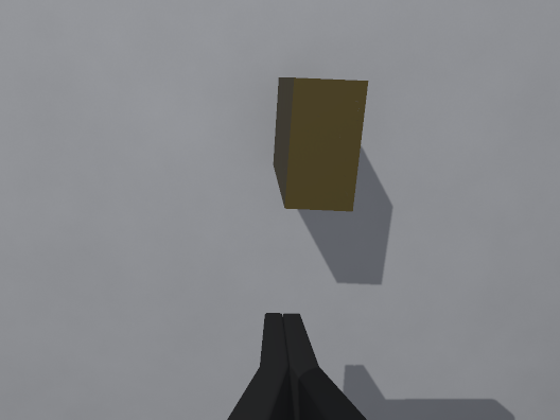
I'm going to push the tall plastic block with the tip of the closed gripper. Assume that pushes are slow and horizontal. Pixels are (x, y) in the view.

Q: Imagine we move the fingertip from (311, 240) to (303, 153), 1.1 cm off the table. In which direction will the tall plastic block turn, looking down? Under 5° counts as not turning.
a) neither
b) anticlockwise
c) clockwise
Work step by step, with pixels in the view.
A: In the view, it goes mostly up.
The center of mass is at (309, 132). Projected to the push's height, it's at (301, 125).
The push's line passes through the center of mass.
Pushing up, through the center of mass, slides it with almost no turn.
Answer: a
